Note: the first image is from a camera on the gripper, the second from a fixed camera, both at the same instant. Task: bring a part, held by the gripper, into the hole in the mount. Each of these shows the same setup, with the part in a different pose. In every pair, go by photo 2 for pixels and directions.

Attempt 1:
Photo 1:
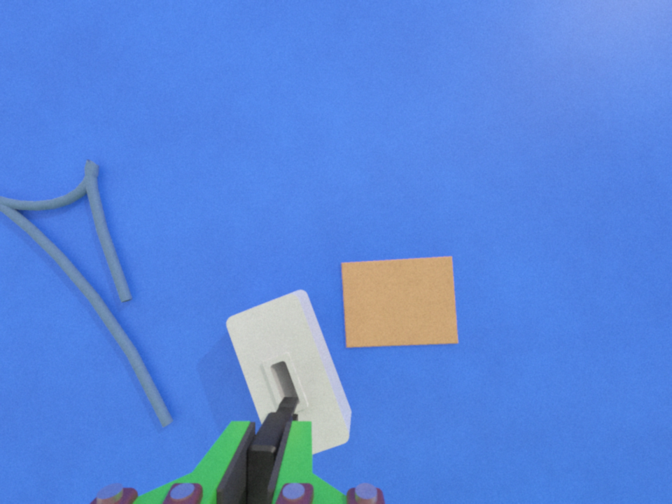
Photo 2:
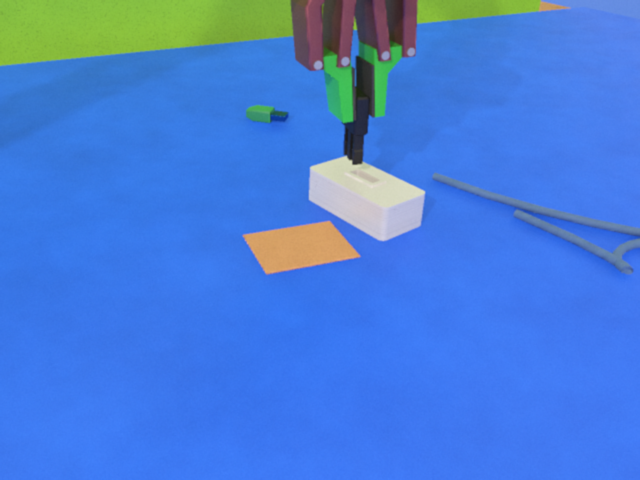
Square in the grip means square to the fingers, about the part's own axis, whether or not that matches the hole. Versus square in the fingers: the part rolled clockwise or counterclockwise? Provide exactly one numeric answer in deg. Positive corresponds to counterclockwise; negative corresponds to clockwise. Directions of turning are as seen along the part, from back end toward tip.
0
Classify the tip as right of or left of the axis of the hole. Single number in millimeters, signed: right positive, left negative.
-8.2
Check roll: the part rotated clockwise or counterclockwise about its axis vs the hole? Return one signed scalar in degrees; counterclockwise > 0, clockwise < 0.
-21
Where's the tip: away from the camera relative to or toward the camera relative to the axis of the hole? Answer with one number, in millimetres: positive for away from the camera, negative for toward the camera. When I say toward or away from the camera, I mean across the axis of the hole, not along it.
7.9
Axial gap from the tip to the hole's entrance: 6.8 mm

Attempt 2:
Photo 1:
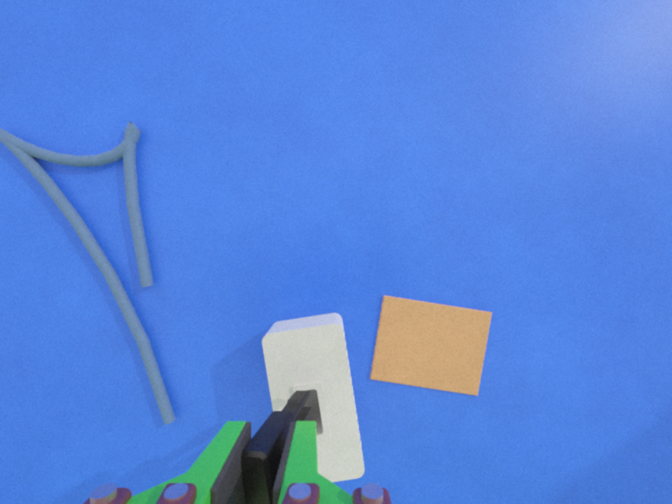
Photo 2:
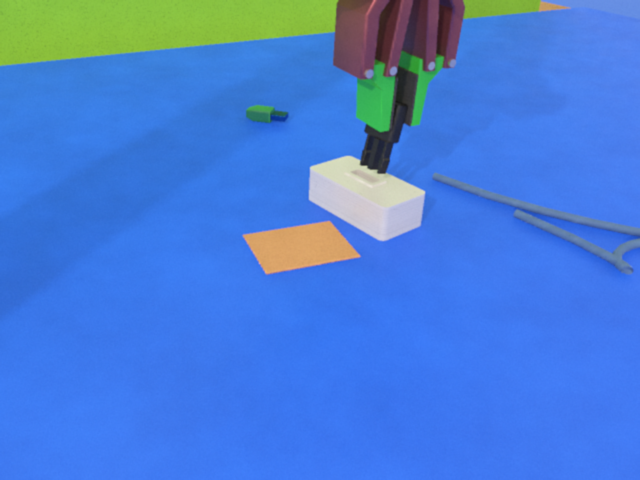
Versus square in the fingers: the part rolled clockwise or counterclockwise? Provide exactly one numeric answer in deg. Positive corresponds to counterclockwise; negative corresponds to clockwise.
9
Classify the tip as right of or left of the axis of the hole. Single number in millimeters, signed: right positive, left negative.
3.9
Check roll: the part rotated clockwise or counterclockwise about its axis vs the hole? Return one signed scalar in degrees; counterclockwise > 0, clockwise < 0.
-1
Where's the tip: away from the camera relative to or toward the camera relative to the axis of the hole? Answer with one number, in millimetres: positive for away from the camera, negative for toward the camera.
-1.8
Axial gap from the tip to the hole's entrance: 5.3 mm

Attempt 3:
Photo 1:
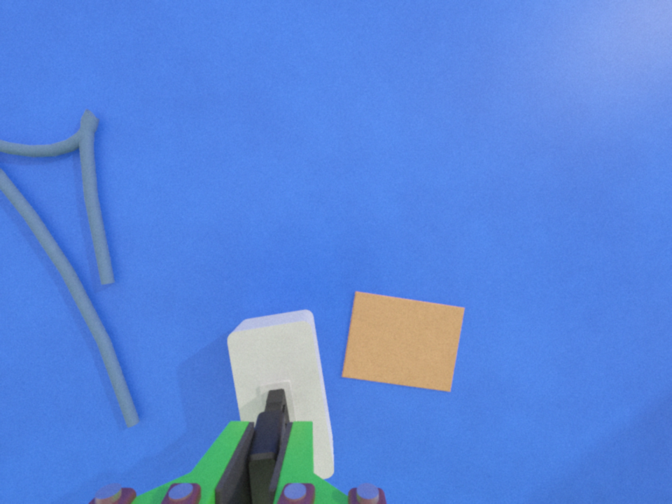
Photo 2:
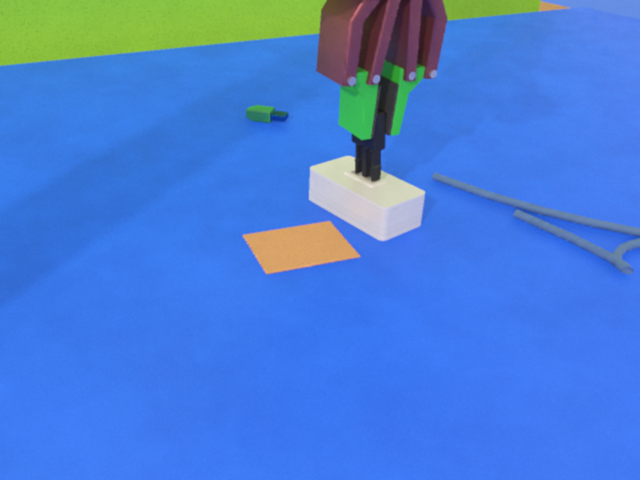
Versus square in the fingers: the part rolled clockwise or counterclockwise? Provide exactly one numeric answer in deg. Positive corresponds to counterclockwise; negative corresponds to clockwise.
4
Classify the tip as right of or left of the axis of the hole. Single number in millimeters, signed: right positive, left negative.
1.5
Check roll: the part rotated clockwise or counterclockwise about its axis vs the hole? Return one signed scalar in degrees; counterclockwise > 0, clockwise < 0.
-5
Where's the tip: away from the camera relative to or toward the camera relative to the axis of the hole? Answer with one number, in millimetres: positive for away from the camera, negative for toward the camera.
-1.3
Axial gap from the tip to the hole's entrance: 0.7 mm

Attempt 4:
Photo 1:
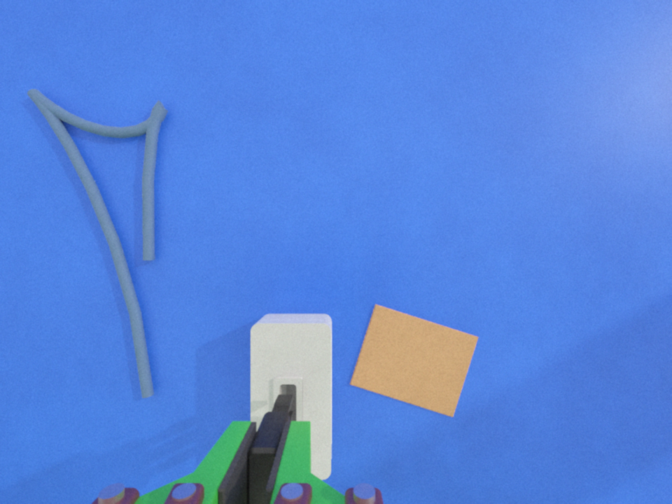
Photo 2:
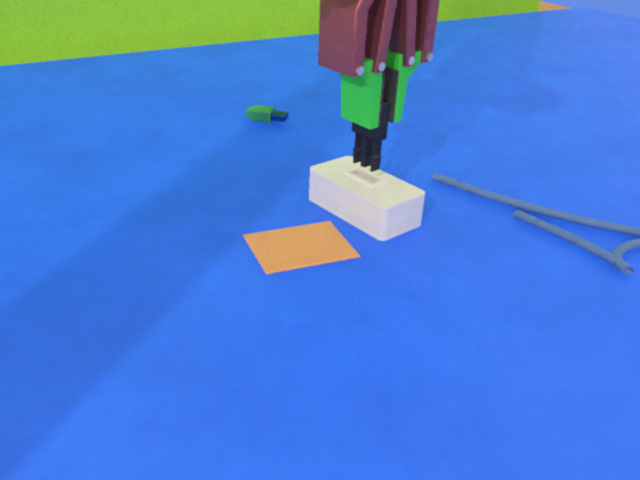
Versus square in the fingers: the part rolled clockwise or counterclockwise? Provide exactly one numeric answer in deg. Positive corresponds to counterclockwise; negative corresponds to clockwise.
0
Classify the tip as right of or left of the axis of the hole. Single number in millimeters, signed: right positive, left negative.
0.0
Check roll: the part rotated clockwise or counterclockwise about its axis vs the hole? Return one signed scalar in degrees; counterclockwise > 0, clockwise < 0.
0
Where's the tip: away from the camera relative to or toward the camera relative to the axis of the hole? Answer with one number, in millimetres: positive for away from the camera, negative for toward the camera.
0.0
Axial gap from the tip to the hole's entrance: 6.4 mm
